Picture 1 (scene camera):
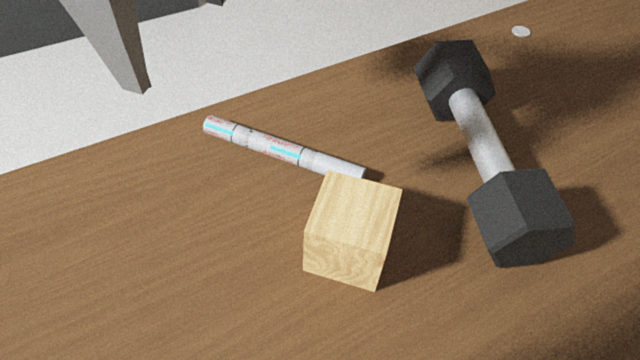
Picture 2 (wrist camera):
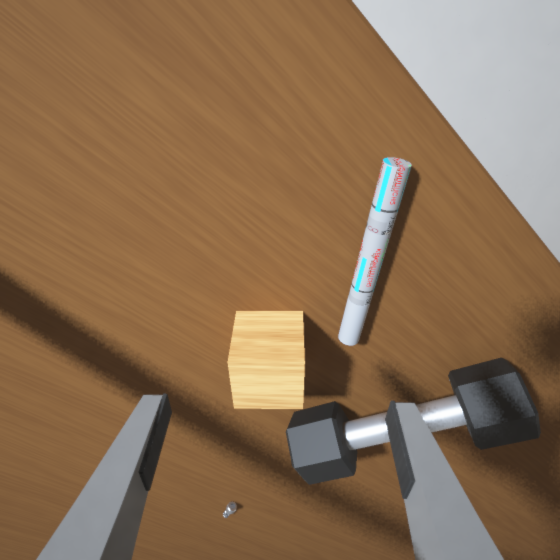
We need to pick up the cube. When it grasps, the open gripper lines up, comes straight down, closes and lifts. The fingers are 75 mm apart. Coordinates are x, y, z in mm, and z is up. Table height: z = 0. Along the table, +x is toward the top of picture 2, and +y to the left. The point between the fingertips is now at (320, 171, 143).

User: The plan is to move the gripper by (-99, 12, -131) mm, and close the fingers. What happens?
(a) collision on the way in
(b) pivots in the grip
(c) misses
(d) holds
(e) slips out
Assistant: d

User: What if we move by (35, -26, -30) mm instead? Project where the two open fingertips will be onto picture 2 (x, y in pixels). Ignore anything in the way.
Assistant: (247, 271) and (460, 277)

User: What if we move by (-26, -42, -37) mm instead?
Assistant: (290, 370) and (453, 375)

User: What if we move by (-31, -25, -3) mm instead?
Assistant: (247, 444) and (435, 450)
